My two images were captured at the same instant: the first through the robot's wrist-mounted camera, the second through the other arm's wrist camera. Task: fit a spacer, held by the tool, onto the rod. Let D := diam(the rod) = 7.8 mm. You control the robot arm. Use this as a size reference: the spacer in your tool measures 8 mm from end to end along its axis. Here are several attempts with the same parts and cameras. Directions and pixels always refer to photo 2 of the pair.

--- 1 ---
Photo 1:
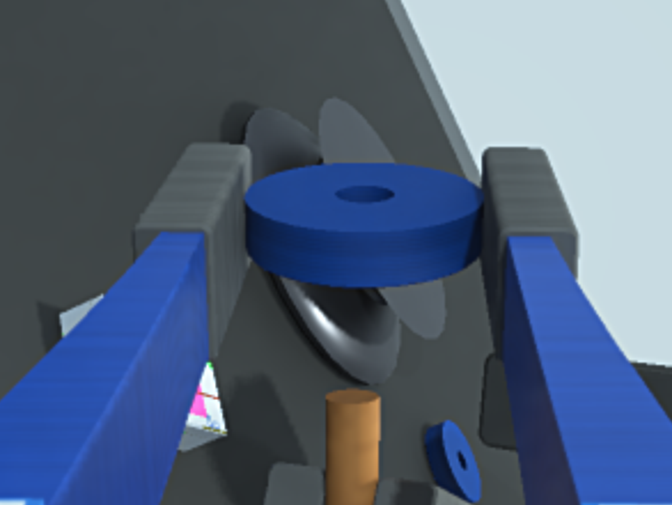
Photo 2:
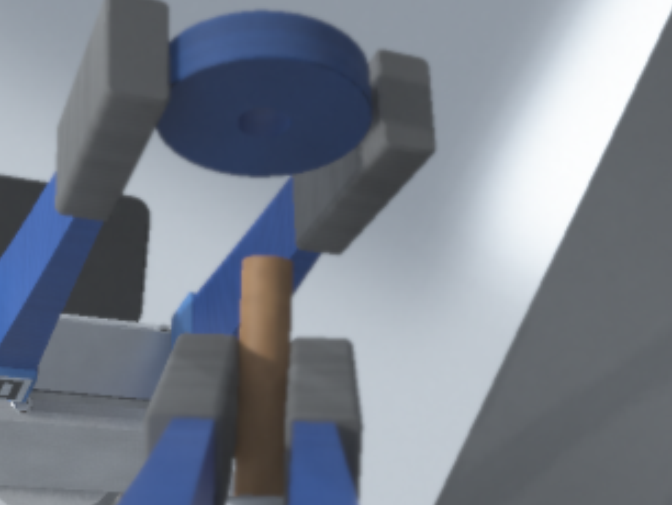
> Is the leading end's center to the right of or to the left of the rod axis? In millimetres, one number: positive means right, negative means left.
-1.4
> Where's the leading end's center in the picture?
[263, 122]
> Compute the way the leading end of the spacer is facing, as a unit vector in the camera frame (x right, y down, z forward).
[0.05, 0.95, -0.31]

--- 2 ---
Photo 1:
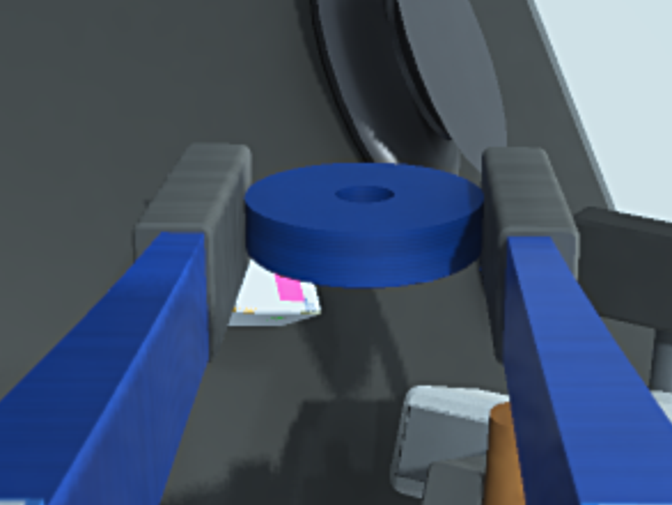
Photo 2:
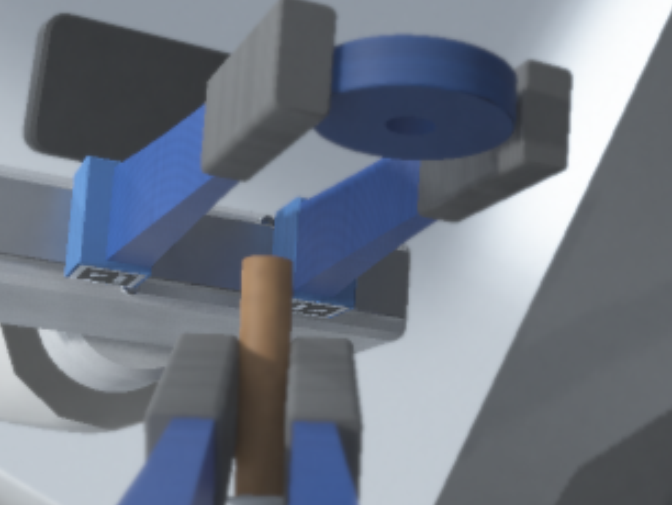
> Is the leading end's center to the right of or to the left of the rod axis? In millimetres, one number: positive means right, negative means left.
21.7
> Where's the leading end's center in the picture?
[410, 126]
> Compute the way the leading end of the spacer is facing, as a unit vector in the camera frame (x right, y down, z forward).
[-0.07, 0.99, -0.11]

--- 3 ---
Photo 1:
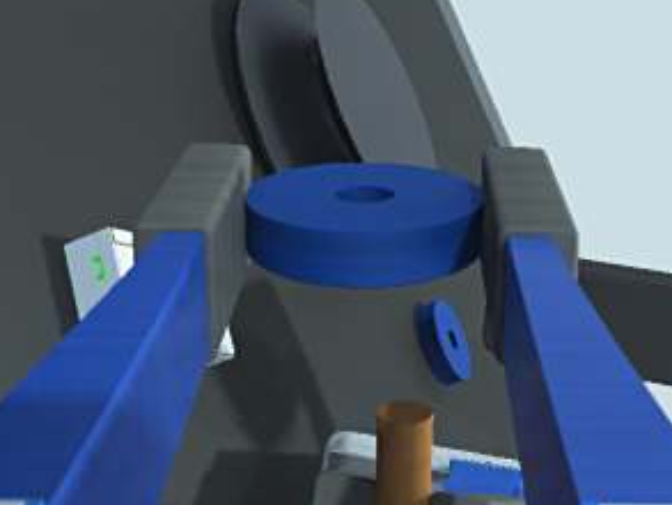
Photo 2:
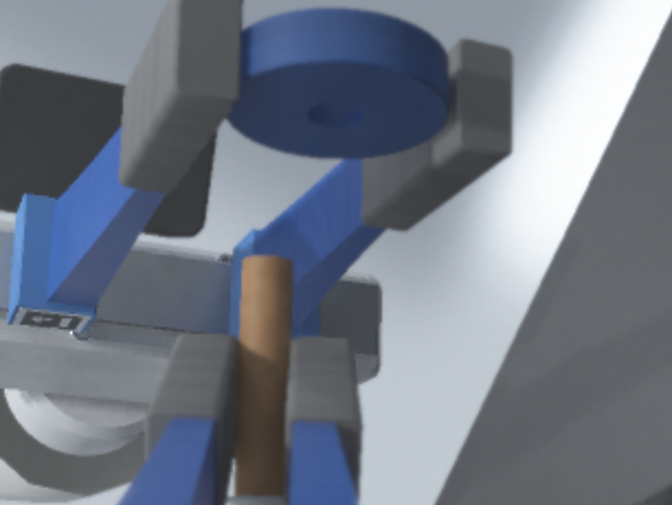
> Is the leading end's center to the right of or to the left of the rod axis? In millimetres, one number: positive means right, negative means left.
9.4
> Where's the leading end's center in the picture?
[335, 115]
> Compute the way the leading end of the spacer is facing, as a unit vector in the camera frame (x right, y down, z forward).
[-0.03, 0.98, -0.18]

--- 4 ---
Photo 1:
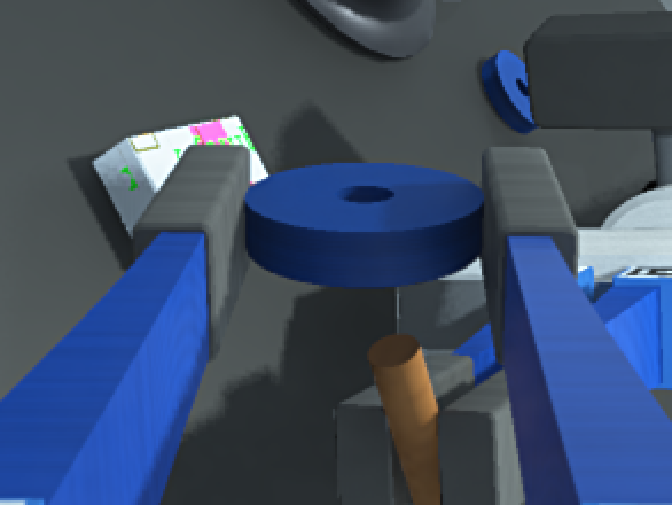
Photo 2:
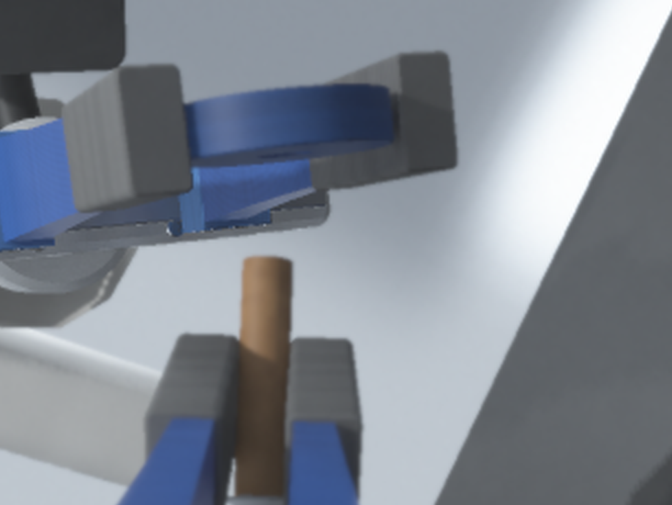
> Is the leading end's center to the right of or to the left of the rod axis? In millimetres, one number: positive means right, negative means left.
1.8
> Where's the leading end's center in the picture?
[284, 155]
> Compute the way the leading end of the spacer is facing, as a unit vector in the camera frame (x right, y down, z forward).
[0.11, 0.98, 0.16]

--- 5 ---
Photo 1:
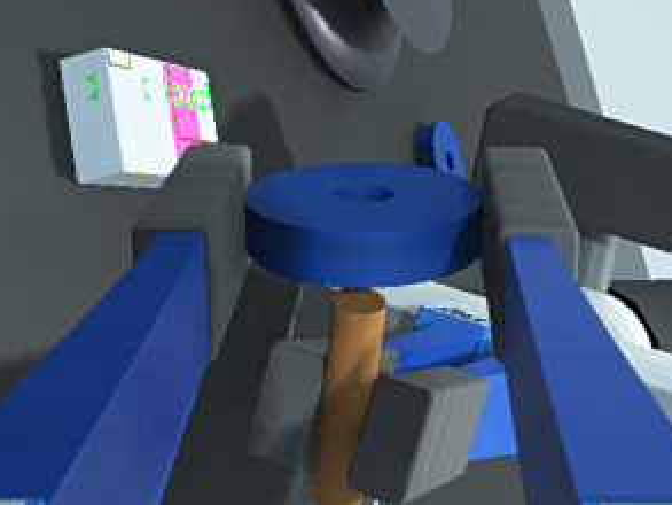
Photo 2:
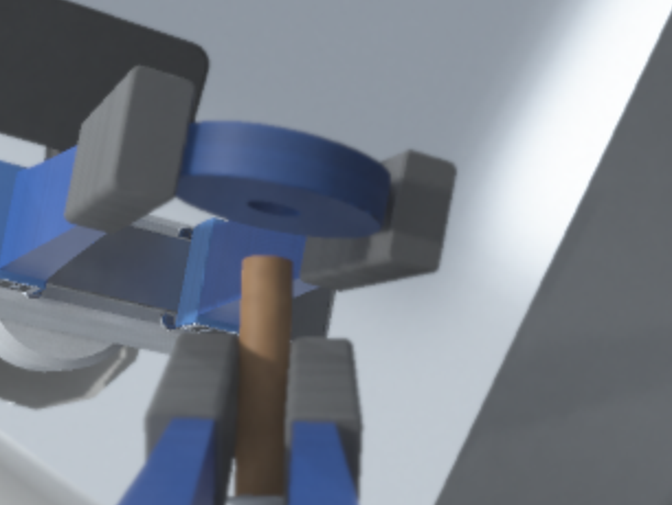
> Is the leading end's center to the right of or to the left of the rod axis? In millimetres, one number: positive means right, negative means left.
0.6
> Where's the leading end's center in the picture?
[273, 208]
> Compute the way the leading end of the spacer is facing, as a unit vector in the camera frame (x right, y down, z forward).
[-0.18, 0.98, -0.05]

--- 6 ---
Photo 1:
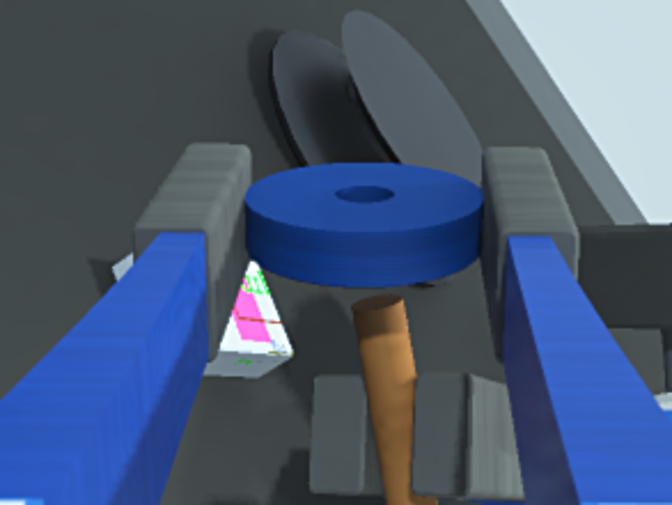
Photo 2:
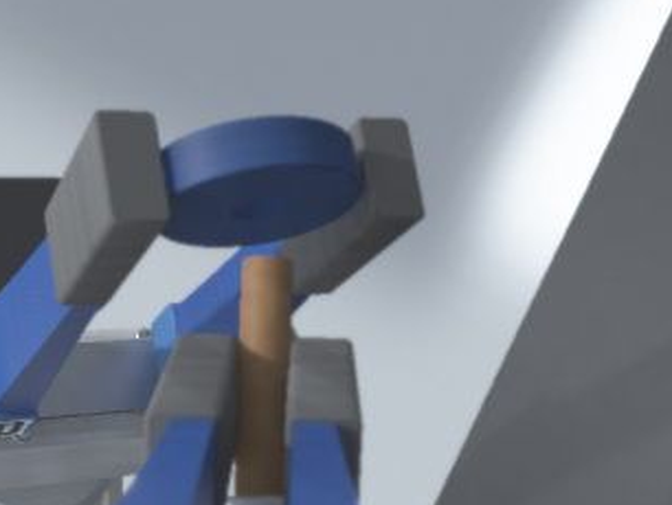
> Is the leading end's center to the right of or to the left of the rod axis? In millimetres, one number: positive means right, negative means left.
-1.9
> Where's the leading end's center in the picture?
[257, 210]
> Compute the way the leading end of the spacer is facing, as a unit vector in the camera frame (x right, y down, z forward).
[0.18, 0.97, -0.17]
